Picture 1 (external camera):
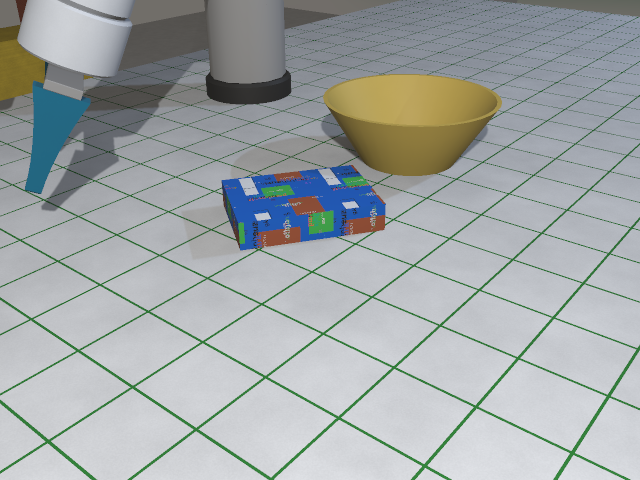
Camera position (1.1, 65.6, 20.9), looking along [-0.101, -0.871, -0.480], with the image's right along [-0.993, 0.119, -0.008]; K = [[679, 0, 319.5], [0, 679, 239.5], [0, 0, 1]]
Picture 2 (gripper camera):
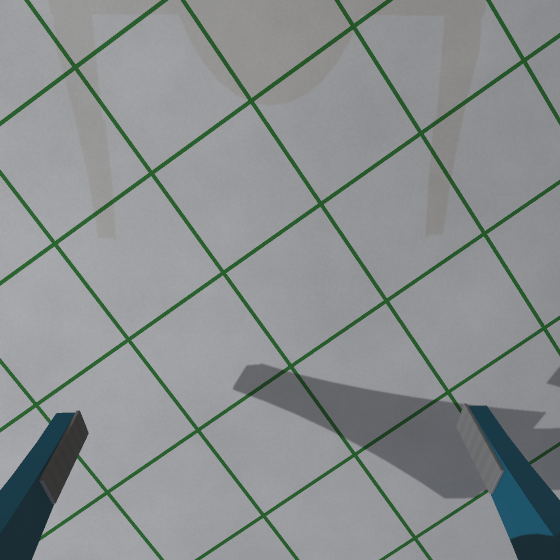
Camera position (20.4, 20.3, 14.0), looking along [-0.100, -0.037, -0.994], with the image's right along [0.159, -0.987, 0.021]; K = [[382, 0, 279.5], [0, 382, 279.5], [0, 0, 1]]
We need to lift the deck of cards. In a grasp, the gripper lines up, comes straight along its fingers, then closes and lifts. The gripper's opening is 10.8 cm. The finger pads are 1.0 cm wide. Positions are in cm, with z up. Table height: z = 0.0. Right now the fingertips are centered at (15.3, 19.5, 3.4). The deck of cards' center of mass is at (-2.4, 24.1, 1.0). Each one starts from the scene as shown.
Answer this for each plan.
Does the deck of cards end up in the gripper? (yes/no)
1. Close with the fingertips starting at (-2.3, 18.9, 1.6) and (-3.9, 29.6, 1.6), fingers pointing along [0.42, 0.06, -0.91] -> yes
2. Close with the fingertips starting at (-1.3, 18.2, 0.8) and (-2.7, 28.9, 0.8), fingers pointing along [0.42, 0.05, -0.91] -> yes
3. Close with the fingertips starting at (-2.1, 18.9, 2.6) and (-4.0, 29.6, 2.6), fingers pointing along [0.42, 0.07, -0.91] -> no
